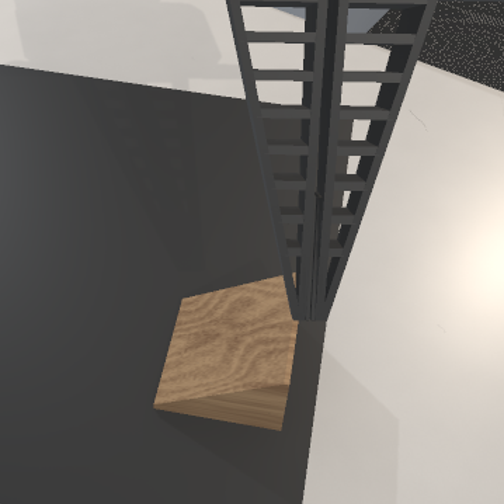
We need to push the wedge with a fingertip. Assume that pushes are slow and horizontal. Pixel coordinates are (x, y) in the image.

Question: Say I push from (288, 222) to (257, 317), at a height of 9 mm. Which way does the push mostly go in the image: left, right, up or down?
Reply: down

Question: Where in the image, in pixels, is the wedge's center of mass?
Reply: (246, 349)

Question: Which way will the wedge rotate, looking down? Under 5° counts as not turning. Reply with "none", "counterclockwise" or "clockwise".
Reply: none
